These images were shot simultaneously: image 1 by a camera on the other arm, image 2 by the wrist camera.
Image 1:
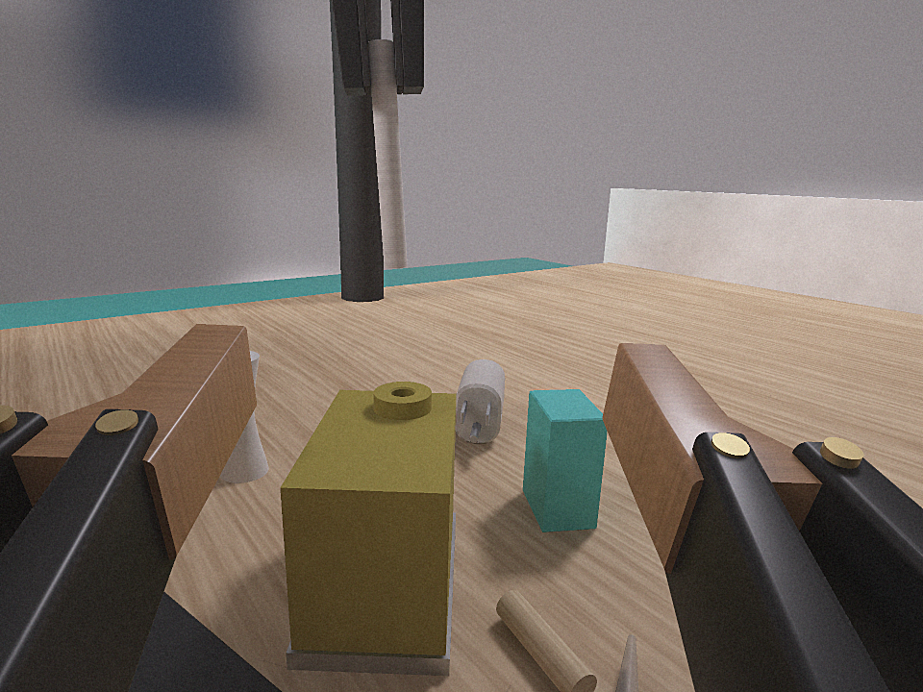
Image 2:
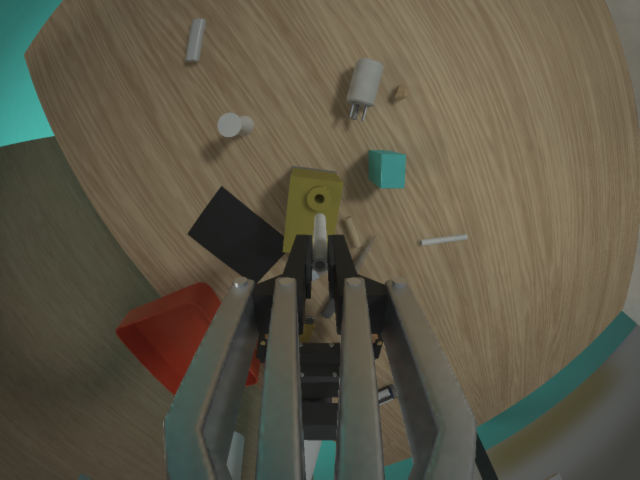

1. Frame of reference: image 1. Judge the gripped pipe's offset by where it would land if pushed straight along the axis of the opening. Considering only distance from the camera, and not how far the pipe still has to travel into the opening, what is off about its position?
It is too close to the camera
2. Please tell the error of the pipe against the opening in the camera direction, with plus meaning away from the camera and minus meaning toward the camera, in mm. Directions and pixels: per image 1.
-2.2 mm
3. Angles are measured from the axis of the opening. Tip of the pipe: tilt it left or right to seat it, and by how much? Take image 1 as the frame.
Left by 3.6°
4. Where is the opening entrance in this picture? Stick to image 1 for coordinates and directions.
(402, 391)
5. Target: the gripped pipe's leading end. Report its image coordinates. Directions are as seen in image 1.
(395, 266)
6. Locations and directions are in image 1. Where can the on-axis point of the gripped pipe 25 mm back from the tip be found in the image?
(390, 187)
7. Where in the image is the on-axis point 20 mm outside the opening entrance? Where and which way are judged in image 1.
(402, 337)
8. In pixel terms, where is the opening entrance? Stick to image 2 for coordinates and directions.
(319, 199)
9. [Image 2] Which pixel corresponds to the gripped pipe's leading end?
(319, 218)
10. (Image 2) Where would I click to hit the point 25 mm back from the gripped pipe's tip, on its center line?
(319, 232)
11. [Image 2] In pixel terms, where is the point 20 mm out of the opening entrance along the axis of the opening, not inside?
(320, 205)
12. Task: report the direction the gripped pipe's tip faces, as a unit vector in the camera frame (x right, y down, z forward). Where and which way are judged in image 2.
[0.00, -0.39, 0.92]
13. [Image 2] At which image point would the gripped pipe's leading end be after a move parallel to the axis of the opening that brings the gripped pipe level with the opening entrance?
(316, 201)
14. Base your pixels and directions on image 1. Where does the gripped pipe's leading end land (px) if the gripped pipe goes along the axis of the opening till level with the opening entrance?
(396, 394)
